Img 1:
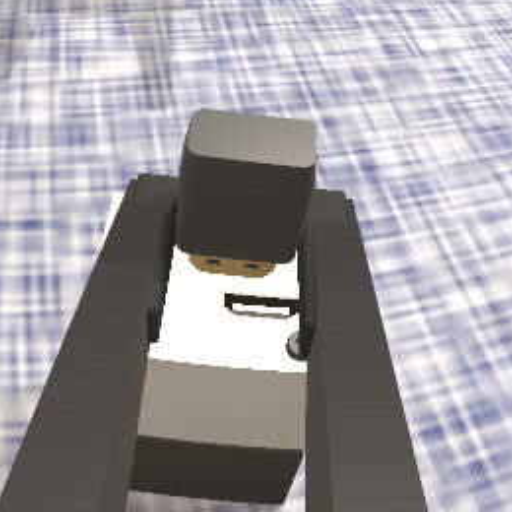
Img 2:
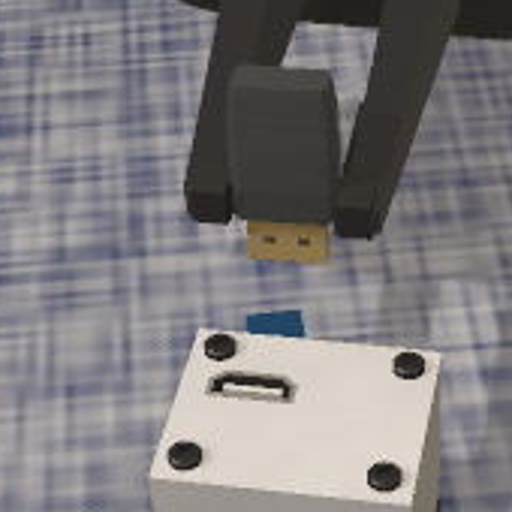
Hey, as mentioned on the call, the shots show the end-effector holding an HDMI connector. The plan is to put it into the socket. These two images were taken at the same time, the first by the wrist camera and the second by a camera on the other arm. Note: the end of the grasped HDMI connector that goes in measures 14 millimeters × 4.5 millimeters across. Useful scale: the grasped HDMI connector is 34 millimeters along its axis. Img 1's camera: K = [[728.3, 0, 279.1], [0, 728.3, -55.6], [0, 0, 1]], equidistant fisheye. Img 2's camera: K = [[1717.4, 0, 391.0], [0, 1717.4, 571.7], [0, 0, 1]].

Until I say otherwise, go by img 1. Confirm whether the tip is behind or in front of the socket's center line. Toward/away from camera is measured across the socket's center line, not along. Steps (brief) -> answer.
Img 1: tip at [231, 264], socket at [261, 307]
Img 2: tip at [290, 255], socket at [252, 385]
Let g be the gap along the axis, d the offset away from img 1's camera, and s the offset to the right in img 1
s ≈ -6.3 mm
In img 1 it looks 6.1 mm out along the axis: 0.56 g + 0.83 d + 0.03 s = 6.1
In img 2 it looks 22.6 mm out along the axis: 0.74 g - 0.64 d + 0.22 s = 22.6
Solving: g = 24.6 mm, d = -9.0 mm
Final answer: In front
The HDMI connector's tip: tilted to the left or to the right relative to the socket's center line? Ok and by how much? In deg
Left, 2°
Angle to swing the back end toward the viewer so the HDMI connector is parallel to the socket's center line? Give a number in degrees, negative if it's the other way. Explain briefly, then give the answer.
If it were straight, the HDMI connector would be seen about 37° from end-on
It's seen about 30° from end-on
Its back end leans 37 - 30 = 7° toward the viewer, so its tip points away from the viewer
Final answer: -7
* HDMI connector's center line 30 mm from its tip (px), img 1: [250, 155]
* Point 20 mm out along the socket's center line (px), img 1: [272, 246]
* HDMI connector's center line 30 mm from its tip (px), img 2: [281, 99]
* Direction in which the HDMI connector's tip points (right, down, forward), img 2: [0.01, 0.75, 0.67]
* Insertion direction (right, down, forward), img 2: [0.01, 0.66, 0.75]
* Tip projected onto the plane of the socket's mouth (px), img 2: [297, 359]
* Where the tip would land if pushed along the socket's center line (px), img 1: [223, 339]
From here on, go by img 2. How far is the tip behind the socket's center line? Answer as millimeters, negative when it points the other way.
6.5
